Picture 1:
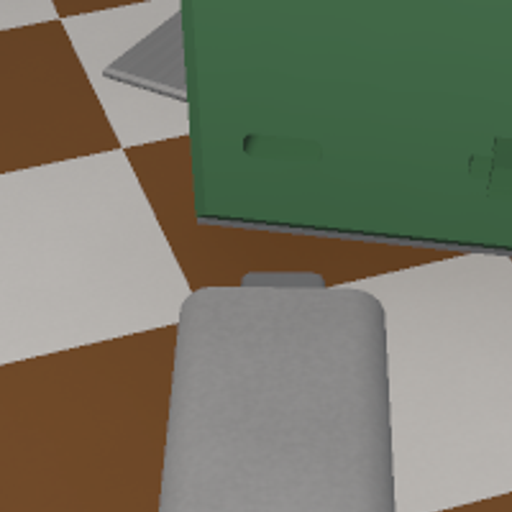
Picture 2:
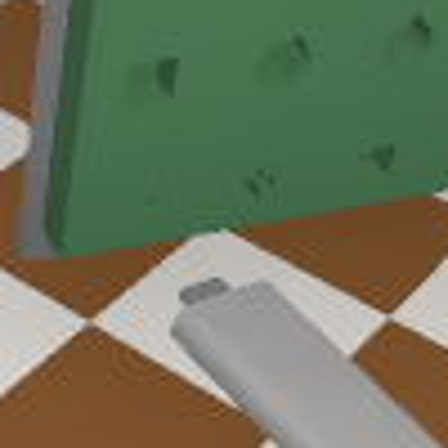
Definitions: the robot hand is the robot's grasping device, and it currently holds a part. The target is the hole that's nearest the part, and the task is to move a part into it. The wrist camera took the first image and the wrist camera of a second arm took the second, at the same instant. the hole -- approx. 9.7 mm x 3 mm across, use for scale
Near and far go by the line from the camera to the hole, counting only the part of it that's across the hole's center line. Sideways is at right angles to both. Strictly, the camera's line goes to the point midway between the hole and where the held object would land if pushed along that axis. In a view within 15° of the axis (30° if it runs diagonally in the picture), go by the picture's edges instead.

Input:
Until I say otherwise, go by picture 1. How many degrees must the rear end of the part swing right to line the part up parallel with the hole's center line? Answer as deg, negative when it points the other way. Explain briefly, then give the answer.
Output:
Leading end at [282, 281]
30 mm back along its center line: [277, 474]
If it were straight, that would be at [217, 472]
The difference has a component of 56.7 px right
At about 10.39 px/mm, that's 56.7 / 10.39 = 5.5 mm
Its rear end leans asin(5.5 / 30) = 11° that way, so its leading end points left
=> -11
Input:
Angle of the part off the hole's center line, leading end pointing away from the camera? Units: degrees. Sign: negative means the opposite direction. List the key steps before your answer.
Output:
If it were straight, the part would be seen about 39° from end-on
It's seen about 36° from end-on
Its rear end leans 39 - 36 = 3° closer to the camera, so its leading end points farther from the camera
=> 3
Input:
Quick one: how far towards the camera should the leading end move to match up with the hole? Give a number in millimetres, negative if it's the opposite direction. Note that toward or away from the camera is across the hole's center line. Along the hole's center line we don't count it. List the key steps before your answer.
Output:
Picture 1: leading end at [282, 281], hole at [282, 148]
Picture 2: leading end at [199, 287], hole at [130, 207]
Let g be the gap along the axis, d the offset away from picture 1's camera, and s the offset to the right in picture 1
s ≈ 5.2 mm
In picture 1 it looks 12.6 mm out along the axis: 0.55 g + 0.83 d - 0.02 s = 12.6
In picture 2 it looks 2.6 mm across the axis (right is positive): -0.76 d + 0.65 s = 2.6
Solving: g = 21.5 mm, d = 1.0 mm
=> 1.0
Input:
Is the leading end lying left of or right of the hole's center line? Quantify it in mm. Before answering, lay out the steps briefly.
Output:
Leading end at [282, 281], hole at [282, 148]
Gap along the axis ≈ 21.5 mm
Pushed straight in, it lands at [320, 171]
Its miss has a component of 43.6 px right
Scale that way ≈ 8.39 px/mm
Offset = 43.6 / 8.39 = 5.2 mm
=> right, 5.2 mm
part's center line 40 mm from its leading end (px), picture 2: [343, 431]
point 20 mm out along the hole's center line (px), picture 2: [174, 275]
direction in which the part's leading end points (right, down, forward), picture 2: [-0.51, -0.60, 0.61]
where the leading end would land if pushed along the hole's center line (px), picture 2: [150, 214]
